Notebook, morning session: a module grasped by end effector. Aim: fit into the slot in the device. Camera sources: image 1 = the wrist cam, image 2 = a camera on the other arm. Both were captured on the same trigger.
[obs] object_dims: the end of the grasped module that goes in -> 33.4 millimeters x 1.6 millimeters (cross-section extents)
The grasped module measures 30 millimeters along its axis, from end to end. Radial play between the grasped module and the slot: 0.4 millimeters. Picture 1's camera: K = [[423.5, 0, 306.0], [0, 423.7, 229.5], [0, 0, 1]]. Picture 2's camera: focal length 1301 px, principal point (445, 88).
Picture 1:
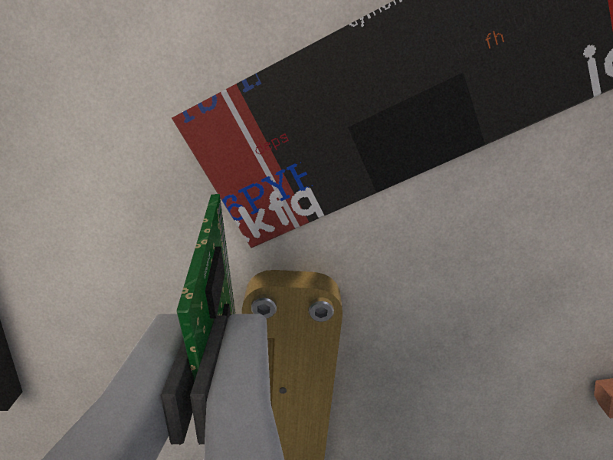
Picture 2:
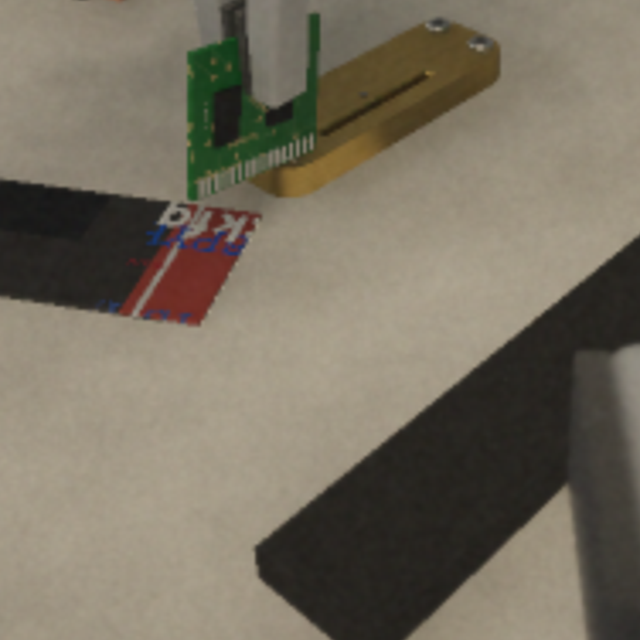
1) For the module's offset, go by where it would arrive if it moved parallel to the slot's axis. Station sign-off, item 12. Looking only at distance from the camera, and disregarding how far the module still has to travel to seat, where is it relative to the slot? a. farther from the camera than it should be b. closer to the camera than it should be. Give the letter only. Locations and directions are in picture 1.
b
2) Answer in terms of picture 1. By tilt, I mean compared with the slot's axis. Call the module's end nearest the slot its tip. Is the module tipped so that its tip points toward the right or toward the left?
Its tip points toward the left.
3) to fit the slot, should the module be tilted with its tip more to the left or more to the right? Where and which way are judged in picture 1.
right
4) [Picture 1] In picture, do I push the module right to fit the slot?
Yes
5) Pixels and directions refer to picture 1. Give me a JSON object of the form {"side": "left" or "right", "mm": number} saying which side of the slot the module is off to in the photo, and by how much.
{"side": "left", "mm": 15.2}
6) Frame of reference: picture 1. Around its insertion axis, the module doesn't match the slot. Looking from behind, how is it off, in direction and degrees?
Counter-clockwise by 4°
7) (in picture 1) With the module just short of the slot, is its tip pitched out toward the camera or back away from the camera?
Out toward the camera
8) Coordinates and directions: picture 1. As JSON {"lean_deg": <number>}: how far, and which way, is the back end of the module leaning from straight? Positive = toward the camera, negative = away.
{"lean_deg": -9}
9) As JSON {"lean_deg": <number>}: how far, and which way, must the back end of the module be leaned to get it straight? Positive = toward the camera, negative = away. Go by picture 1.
{"lean_deg": 9}
